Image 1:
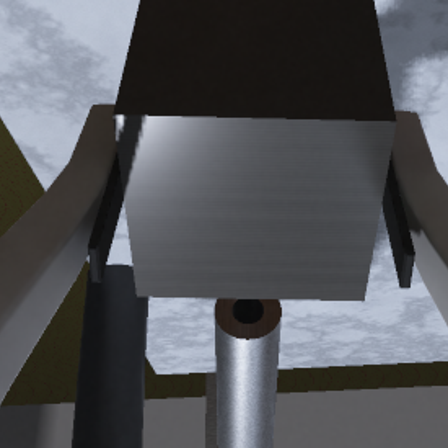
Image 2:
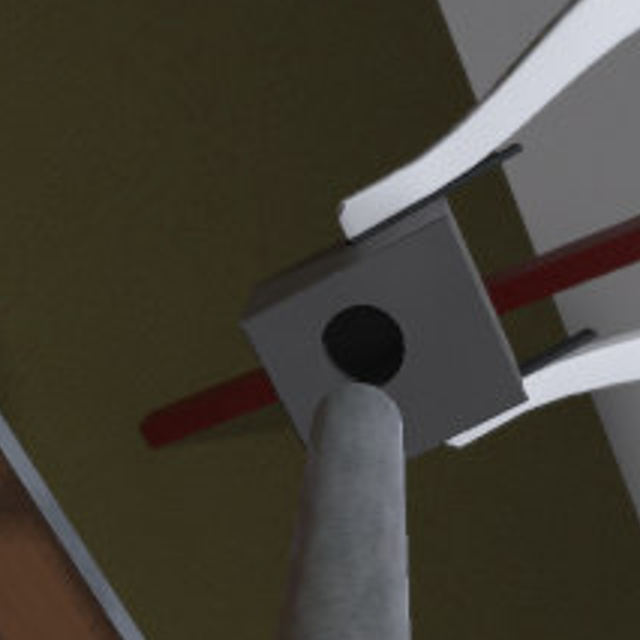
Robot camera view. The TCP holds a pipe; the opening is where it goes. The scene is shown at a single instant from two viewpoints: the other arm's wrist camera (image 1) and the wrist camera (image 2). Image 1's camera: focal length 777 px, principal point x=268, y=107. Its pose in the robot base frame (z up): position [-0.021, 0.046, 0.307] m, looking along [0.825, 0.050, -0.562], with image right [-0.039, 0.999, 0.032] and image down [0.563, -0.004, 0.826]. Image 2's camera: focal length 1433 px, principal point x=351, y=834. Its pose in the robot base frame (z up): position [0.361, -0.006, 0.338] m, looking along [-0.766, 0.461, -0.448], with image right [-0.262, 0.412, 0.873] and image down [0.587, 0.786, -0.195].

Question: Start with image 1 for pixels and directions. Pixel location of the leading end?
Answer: x=248, y=310

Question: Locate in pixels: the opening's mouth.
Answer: x=230, y=192

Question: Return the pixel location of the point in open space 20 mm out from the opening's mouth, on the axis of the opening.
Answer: x=230, y=262

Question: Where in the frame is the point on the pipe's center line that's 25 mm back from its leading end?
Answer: x=246, y=372

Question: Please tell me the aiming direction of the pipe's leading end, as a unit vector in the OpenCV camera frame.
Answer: [0.03, -0.76, -0.65]

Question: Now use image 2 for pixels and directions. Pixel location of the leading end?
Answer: x=356, y=429

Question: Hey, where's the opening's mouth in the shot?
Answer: x=362, y=348

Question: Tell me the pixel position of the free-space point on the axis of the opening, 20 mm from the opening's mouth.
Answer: x=360, y=374

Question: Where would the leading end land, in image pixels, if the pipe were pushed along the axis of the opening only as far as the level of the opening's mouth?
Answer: x=360, y=372

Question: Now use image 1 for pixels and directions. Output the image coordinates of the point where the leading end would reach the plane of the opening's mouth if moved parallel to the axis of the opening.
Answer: x=250, y=184

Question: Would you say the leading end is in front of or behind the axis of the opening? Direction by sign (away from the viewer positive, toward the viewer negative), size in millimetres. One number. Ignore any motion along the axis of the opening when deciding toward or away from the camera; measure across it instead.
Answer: 2.1

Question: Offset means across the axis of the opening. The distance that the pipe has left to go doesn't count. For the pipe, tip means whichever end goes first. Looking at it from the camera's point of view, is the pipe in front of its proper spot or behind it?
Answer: behind

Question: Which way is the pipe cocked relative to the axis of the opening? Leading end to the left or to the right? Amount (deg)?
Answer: 0°

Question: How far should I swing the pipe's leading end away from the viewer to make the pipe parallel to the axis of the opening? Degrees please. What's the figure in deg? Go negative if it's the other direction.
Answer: 0

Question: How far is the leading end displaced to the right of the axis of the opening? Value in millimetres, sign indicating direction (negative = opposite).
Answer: 3.7

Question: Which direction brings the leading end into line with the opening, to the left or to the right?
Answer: left
